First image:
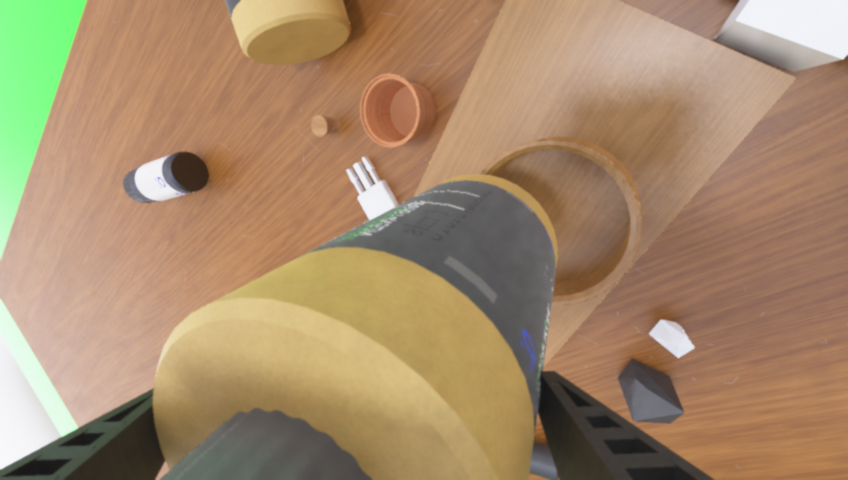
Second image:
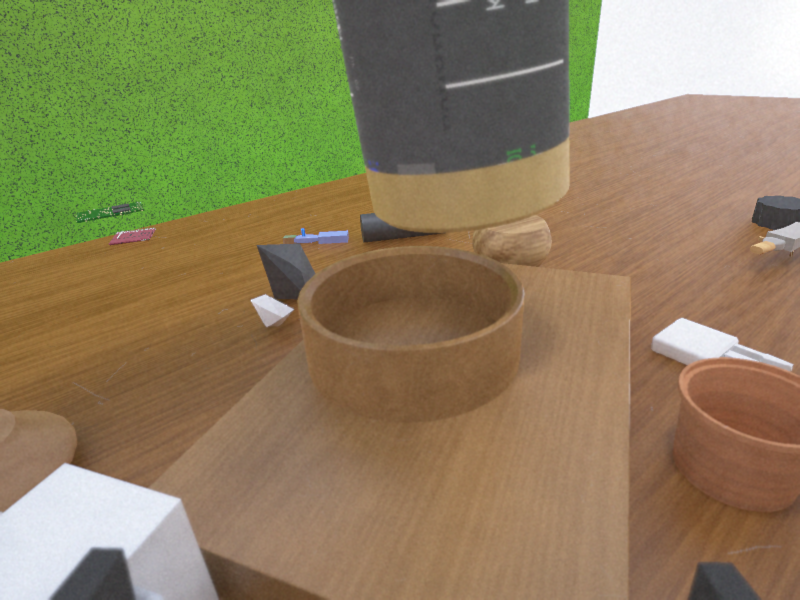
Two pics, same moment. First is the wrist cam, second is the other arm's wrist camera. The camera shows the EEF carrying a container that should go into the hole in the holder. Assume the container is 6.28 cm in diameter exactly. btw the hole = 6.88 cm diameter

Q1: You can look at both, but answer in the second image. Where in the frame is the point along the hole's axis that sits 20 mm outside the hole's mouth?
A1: (407, 232)
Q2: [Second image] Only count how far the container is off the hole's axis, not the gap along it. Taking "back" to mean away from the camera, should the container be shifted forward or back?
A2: forward
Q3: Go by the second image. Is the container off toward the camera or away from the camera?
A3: away from the camera
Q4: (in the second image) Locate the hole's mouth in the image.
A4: (409, 287)
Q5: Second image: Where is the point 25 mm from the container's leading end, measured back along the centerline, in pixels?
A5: (460, 119)
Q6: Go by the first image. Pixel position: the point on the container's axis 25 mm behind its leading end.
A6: (462, 271)
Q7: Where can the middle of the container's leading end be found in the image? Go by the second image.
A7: (468, 198)
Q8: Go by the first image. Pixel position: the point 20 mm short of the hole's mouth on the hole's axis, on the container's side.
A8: (535, 239)
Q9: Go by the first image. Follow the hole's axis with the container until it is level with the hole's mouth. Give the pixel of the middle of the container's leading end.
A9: (497, 231)
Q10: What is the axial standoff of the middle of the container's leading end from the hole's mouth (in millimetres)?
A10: 28.2 mm
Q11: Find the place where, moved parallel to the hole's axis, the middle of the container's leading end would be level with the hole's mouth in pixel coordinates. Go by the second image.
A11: (467, 276)
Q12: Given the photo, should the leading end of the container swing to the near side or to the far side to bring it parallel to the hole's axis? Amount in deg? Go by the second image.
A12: 0 degrees
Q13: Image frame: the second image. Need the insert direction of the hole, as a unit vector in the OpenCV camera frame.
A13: [0.05, 0.88, 0.47]
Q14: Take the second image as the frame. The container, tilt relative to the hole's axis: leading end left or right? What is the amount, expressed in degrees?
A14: right, 6 degrees
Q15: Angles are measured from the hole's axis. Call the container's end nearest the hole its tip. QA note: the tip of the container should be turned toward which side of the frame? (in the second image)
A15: Left
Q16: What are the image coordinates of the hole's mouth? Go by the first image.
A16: (544, 227)
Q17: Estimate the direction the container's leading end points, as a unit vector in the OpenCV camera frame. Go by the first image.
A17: [0.35, -0.29, 0.89]
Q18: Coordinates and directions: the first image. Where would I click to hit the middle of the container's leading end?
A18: (478, 249)
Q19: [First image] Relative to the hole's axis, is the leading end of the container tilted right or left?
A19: left
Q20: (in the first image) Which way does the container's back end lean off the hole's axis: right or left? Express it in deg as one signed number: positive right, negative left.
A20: 6
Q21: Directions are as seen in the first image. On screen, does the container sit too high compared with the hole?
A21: No
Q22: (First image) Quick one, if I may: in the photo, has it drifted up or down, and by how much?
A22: Down, 4.8 mm
